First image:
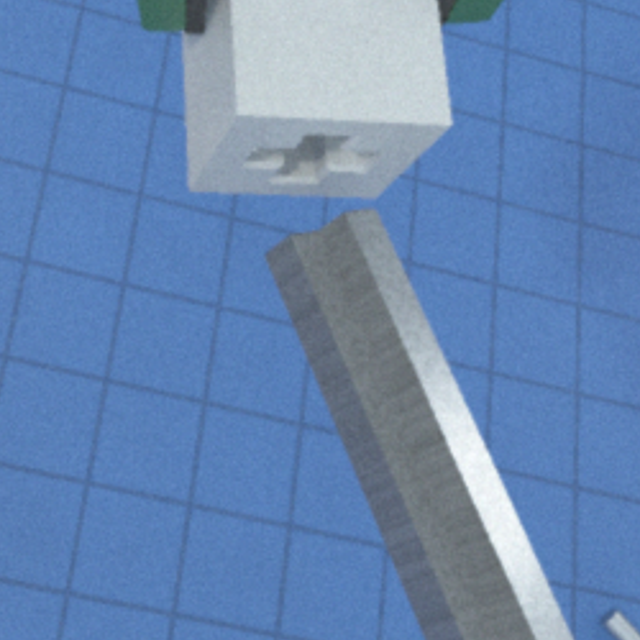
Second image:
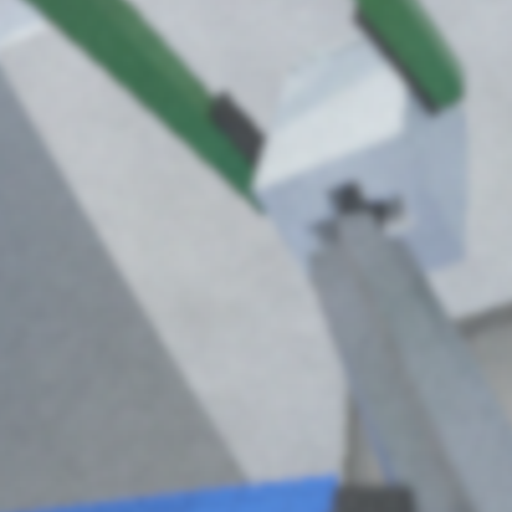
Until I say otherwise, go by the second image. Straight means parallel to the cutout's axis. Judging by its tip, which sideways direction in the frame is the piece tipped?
Left
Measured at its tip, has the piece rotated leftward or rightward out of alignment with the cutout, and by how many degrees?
Leftward, 13°
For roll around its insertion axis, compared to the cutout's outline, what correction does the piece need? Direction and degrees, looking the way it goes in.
Counterclockwise 23°
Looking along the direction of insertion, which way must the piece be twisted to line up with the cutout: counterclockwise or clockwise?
counterclockwise
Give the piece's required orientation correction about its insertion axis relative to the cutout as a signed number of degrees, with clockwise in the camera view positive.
-23°
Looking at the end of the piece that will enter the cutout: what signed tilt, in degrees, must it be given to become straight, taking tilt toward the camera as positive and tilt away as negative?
13°
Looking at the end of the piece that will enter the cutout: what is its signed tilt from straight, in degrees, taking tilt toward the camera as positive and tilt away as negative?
-13°
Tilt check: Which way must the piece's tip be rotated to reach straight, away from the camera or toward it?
The tip must be rotated 13° toward the camera.
